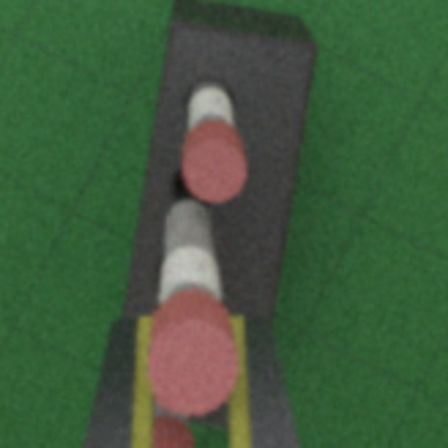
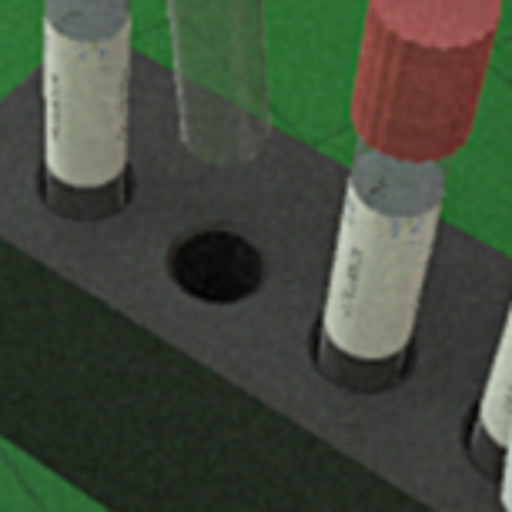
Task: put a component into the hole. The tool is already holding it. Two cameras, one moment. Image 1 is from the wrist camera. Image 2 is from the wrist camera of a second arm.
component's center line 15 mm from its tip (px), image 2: [217, 26]
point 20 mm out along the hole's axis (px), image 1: [196, 217]
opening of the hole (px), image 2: [218, 262]
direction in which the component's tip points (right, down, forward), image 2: [0.13, 0.71, 0.69]
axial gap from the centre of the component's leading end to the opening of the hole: 2.3 cm
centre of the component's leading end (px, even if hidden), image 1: [188, 222]
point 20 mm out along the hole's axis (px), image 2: [230, 144]
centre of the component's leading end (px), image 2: [226, 137]
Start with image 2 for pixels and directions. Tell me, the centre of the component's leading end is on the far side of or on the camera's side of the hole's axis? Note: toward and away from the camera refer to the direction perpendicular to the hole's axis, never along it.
camera's side
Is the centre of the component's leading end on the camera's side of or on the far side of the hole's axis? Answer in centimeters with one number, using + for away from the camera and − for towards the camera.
-0.2
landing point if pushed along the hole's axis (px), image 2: [212, 272]
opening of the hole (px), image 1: [196, 188]
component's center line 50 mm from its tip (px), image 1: [190, 281]
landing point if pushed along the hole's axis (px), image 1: [188, 188]
